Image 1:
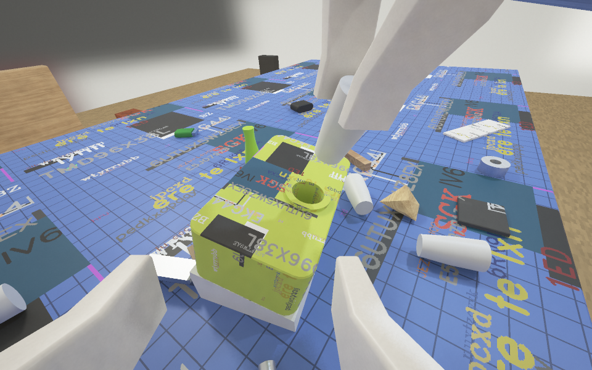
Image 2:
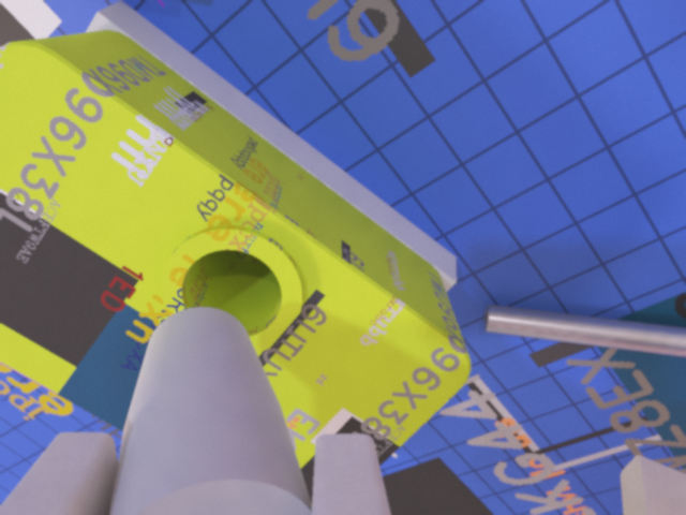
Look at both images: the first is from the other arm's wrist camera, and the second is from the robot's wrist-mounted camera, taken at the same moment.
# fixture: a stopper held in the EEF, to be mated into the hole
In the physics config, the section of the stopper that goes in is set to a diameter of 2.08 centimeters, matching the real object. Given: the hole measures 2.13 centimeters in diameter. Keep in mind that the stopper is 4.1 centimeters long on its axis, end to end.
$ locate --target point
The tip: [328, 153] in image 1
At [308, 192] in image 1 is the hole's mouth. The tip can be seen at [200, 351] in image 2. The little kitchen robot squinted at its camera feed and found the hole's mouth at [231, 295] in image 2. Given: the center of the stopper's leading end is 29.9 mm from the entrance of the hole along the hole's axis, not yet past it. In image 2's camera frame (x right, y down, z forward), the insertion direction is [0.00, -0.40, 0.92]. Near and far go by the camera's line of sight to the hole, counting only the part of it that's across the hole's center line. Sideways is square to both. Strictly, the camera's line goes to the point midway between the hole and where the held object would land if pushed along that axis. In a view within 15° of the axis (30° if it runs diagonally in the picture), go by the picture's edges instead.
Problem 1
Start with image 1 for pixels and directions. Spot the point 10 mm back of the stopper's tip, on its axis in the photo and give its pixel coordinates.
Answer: [334, 141]

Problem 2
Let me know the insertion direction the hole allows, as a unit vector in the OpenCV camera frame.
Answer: [-0.19, 0.75, 0.64]

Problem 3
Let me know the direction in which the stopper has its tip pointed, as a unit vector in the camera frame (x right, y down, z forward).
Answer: [-0.26, 0.56, 0.79]

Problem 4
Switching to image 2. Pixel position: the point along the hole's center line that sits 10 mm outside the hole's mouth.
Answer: [223, 318]

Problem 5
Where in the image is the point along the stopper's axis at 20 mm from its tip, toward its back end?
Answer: [205, 430]

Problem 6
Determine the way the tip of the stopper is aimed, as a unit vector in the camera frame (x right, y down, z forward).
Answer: [-0.25, -0.38, 0.89]

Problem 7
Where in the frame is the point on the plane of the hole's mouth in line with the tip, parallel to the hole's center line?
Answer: [230, 274]

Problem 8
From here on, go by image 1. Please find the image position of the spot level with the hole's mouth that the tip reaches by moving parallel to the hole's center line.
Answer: [315, 191]

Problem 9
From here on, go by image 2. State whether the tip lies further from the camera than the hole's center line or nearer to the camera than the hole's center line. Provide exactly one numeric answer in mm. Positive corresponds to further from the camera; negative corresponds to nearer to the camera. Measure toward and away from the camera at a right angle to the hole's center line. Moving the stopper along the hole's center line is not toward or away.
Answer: -4.7

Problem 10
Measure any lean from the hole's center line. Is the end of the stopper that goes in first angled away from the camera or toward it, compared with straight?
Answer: away

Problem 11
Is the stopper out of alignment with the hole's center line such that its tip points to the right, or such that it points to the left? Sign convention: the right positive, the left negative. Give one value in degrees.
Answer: -13.2

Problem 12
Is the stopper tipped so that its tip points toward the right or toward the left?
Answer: Its tip points toward the left.

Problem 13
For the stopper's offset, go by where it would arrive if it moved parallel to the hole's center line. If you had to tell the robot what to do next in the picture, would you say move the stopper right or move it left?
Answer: I'd say move it right.

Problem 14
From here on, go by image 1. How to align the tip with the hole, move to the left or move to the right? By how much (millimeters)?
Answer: 4.3 mm left

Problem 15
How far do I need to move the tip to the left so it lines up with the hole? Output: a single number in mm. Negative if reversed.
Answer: +4.3
